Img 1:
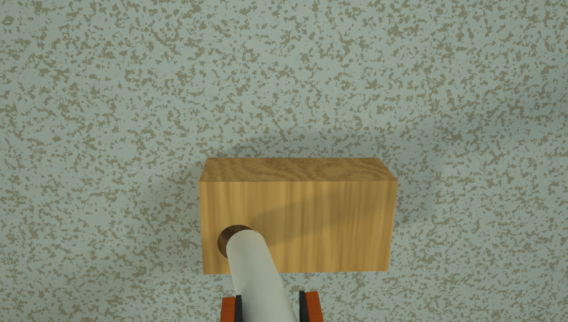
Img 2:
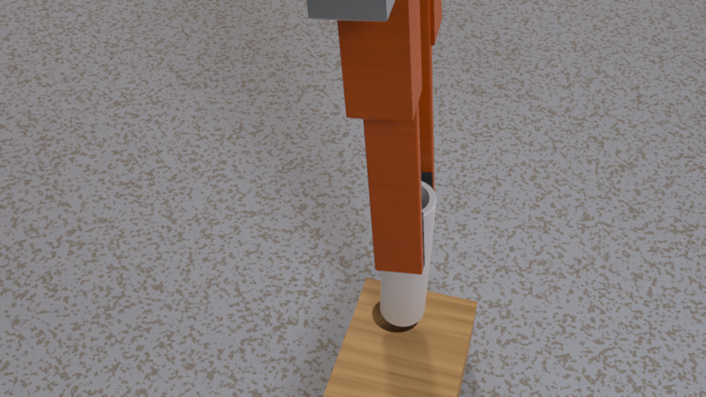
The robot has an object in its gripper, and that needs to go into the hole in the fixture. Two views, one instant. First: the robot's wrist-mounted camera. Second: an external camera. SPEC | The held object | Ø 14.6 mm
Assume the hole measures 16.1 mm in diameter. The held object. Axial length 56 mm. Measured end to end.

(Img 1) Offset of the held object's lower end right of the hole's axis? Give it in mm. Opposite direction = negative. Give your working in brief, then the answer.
Tip at [246, 247], hole at [238, 243]
Gap along the axis ≈ 7.6 mm
Pushed straight in, it lands at [246, 237]
Its miss has a component of 7.9 px right
Scale that way ≈ 2.6 px/mm
Offset = 7.9 / 2.6 = 3.0 mm
So: 3.0

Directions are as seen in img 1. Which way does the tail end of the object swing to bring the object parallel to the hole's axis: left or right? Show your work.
Tip at [246, 247]
30 mm back along its center line: [261, 296]
If it were straight, that would be at [243, 298]
The difference has a component of 17.8 px right
At about 3.3 px/mm, that's 17.8 / 3.3 = 5.4 mm
Its tail end leans asin(5.4 / 30) = 10° that way, so its tip points left
So: left

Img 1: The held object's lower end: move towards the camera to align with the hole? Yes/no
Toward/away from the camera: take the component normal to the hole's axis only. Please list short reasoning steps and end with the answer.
Img 1: tip at [246, 247], hole at [238, 243]
Img 2: tip at [402, 307], hole at [395, 314]
Let g be the gap along the axis, d the offset away from img 1's camera, and s the offset to the right in img 1
s ≈ 3.1 mm
In img 1 it looks 1.4 mm out along the axis: 0.5 g + 0.87 d - 0.02 s = 1.4
In img 2 it looks 2.5 mm out along the axis: 0.68 g + 0.17 d - 0.71 s = 2.5
Solving: g = 7.6 mm, d = -2.7 mm
So: no
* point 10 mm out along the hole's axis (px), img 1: [237, 257]
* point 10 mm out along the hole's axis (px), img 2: [397, 293]
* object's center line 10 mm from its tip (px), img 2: [403, 290]
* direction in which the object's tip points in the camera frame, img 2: [0.00, 0.64, 0.77]
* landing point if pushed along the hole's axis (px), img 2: [400, 323]

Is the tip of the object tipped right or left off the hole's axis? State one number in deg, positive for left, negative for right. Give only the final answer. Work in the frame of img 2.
-1

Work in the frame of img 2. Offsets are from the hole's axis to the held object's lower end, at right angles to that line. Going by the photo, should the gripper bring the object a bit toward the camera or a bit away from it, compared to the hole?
A bit away from the camera, 3.6 mm.

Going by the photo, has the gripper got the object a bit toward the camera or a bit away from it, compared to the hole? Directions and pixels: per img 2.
A bit toward the camera, 3.6 mm.
